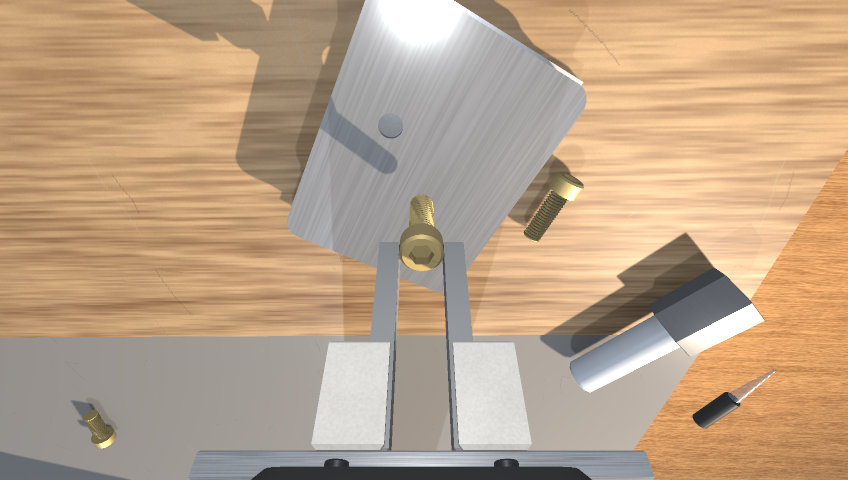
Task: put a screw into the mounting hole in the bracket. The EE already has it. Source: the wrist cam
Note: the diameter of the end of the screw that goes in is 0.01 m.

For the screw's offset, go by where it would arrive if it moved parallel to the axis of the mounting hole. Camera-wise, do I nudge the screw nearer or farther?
nearer

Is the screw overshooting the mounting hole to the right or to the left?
right

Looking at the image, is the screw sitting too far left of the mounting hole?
No
